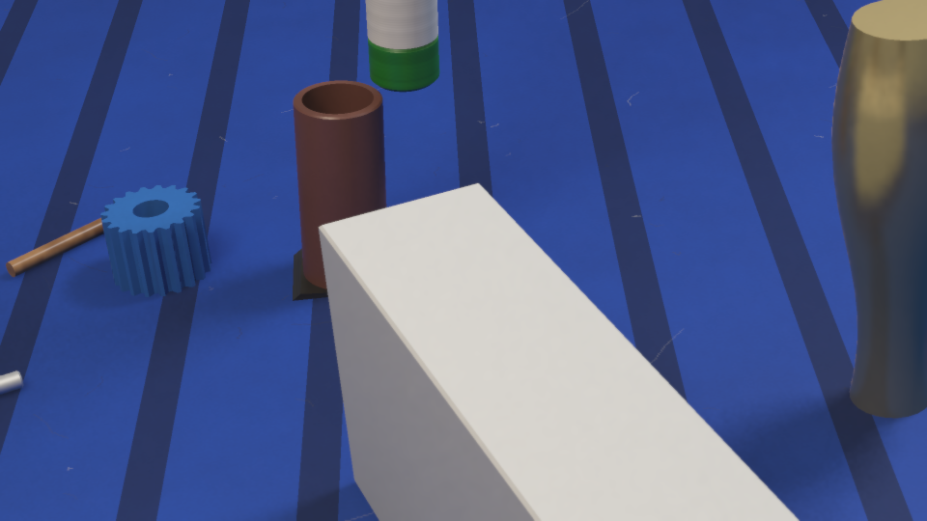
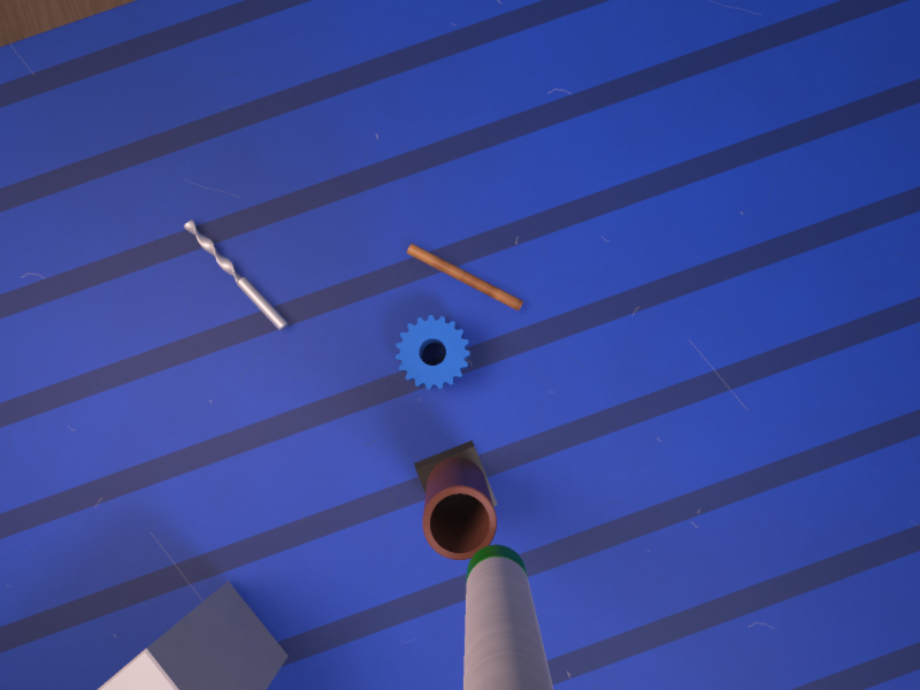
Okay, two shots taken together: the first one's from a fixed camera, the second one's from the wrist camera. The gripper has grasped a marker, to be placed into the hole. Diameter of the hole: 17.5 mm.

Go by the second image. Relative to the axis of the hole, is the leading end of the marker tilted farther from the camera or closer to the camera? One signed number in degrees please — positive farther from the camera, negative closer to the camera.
+0.4

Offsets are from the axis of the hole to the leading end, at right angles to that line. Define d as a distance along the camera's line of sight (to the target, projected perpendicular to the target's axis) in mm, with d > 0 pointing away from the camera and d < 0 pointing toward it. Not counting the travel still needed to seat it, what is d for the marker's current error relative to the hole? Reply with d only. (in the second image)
15.1

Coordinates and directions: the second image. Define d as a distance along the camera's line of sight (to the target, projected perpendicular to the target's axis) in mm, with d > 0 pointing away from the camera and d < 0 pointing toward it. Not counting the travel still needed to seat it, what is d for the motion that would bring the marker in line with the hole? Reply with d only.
-15.1

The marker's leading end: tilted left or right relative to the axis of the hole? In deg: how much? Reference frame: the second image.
2.4 degrees right

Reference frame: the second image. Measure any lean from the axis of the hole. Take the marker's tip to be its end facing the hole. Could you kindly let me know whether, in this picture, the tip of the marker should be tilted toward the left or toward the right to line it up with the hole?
The tip should be tilted toward the left.

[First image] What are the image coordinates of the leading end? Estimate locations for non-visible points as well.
(404, 77)

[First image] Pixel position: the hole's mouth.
(337, 98)

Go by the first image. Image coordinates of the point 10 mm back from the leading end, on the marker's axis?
(403, 40)

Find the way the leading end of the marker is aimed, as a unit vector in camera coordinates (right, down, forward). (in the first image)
[0.02, 0.84, 0.54]

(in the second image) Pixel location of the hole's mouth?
(459, 523)

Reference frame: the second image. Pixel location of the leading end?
(496, 573)

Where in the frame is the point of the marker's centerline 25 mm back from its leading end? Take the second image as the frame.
(499, 608)

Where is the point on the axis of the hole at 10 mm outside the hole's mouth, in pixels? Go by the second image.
(460, 533)

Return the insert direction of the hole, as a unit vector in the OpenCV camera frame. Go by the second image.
[-0.02, -0.01, 1.00]

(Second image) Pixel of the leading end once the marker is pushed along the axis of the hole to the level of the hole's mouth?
(495, 569)

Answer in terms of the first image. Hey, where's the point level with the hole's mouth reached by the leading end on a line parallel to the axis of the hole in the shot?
(405, 87)

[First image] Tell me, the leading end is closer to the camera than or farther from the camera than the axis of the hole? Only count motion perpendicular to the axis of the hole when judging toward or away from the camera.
farther

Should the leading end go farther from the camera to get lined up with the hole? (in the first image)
no
